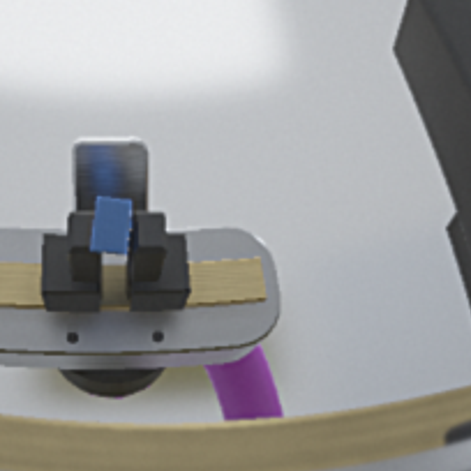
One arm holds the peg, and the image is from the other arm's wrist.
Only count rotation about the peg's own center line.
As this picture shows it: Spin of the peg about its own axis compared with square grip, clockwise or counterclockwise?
Clockwise
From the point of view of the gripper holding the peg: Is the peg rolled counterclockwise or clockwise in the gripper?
Counterclockwise
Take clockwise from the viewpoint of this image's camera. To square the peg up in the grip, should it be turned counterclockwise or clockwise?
Counterclockwise
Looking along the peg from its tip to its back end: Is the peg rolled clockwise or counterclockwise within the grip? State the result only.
Clockwise
